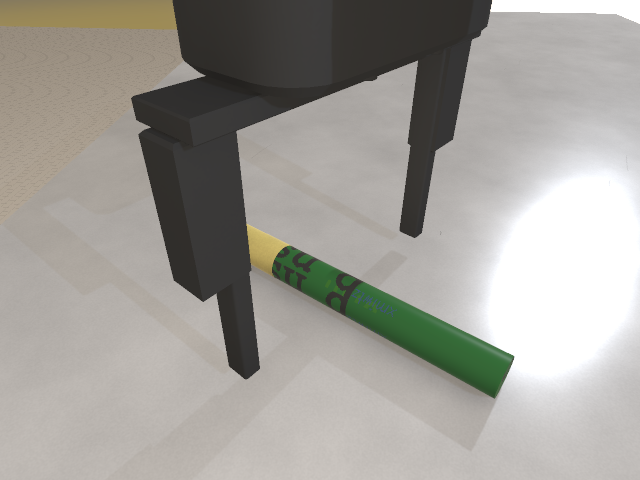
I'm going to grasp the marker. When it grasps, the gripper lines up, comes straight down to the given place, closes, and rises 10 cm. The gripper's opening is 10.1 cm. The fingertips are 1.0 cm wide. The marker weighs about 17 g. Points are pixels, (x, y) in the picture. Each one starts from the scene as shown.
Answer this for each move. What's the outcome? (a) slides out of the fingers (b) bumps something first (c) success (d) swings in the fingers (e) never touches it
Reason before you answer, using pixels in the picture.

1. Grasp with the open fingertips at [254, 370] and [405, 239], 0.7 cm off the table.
Way in: clear.
The fingers overlap it by 0.9 cm from their tips.
Width at the pads: 1.5 cm
Once gripped, the pads press on it head-on.
Weight: about 17 g
Center of mass: [337, 290], 0.2 cm horizontally from the middle of where it's gripped
The pads can hold that.
Answer: c

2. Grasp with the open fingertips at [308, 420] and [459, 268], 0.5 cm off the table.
Way in: clear.
The fingers overlap it by 1.1 cm from their tips.
Width at the pads: 1.5 cm
Once gripped, the pads press on it head-on.
Weight: about 17 g
Center of mass: [337, 290], 3.0 cm horizontally from the middle of where it's gripped
The pads can hold that.
Answer: c

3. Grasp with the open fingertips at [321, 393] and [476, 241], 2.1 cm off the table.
Way in: clear.
Between the pads: nothing. They close 0.5 cm short of it.
Answer: e

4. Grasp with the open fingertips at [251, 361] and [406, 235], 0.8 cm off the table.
Way in: clear.
The fingers overlap it by 0.8 cm from their tips.
Width at the pads: 1.5 cm
Once gripped, the pads press on it about 5° from head-on.
Weight: about 17 g
Center of mass: [337, 290], 0.1 cm horizontally from the middle of where it's gripped
The pads can hold that.
Answer: c

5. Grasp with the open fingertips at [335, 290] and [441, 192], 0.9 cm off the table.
Way in: a finger hits the marker at [341, 283].
Answer: b

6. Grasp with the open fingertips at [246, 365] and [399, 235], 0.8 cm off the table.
Way in: clear.
The fingers overlap it by 0.8 cm from their tips.
Width at the pads: 1.5 cm
Once gripped, the pads press on it about 5° from head-on.
Weight: about 17 g
Center of mass: [337, 290], 0.1 cm horizontally from the middle of where it's gripped
The pads can hold that.
Answer: c
